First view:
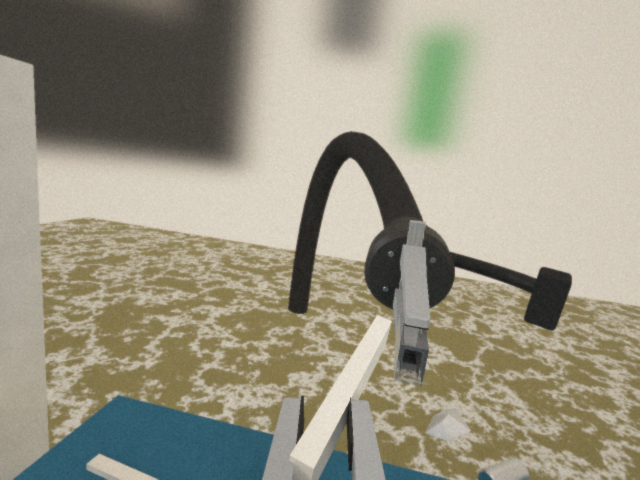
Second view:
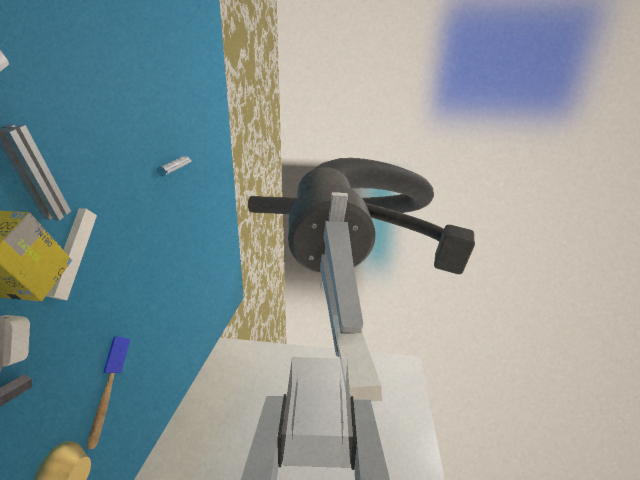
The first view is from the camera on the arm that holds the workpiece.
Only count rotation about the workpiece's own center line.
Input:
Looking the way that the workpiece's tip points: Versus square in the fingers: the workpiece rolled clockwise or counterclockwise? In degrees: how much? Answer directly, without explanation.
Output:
Clockwise, 9°
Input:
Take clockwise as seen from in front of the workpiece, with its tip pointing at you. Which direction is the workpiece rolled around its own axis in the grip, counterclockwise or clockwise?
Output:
Counterclockwise
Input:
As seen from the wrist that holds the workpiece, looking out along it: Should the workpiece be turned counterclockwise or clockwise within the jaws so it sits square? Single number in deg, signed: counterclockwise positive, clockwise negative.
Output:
9
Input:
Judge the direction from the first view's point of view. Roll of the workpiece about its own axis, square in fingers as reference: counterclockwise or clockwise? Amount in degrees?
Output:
Clockwise, 9°
